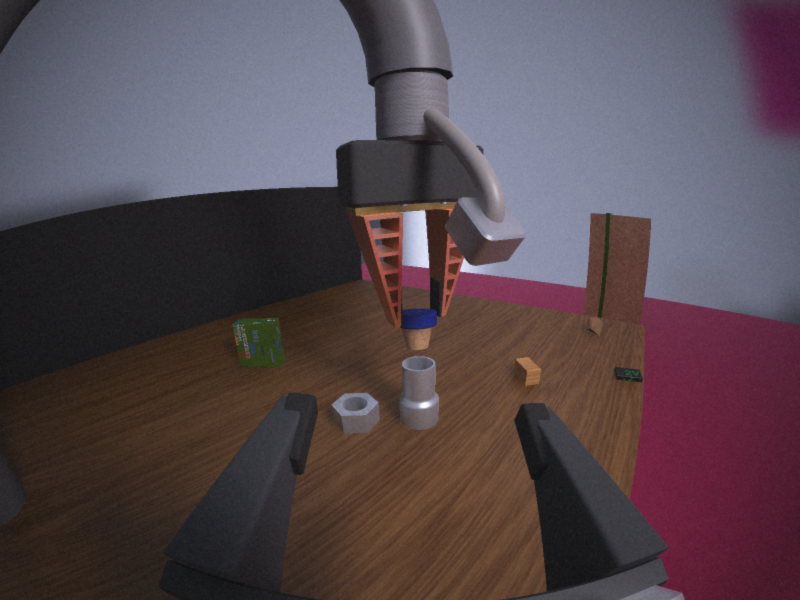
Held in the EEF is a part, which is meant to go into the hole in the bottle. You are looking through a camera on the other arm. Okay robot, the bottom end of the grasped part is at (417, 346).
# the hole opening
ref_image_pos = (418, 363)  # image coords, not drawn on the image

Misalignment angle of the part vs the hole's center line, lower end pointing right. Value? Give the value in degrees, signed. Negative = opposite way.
1

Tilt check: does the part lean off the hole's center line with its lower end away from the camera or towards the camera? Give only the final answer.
towards

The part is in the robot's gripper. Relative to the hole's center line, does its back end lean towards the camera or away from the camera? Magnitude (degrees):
away, 8°

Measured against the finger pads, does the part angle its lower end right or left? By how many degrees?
left, 5°

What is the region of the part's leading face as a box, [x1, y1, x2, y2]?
[406, 343, 428, 349]

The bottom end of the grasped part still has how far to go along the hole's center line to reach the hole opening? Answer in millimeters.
16.9 mm

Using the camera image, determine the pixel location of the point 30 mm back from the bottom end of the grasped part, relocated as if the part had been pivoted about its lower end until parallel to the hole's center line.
(416, 313)

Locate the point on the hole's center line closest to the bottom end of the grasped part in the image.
(418, 345)

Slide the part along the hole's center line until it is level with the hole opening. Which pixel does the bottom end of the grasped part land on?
(417, 364)
